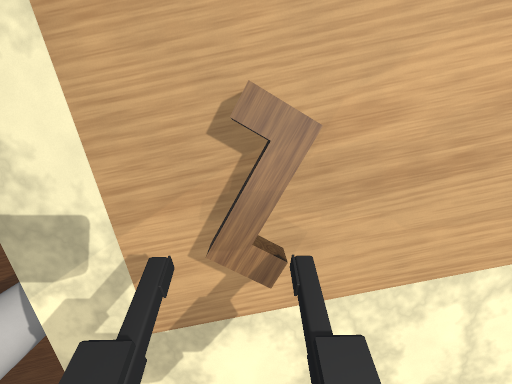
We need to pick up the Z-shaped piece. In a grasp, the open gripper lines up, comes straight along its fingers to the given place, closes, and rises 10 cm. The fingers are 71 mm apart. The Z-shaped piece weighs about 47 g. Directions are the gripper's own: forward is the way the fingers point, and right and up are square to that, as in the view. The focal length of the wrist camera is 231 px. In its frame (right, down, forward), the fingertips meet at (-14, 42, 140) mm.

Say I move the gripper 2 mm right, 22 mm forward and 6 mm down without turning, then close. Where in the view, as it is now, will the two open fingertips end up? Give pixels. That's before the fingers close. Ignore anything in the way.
(185, 239) and (287, 238)

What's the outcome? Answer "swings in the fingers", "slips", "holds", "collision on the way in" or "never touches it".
holds
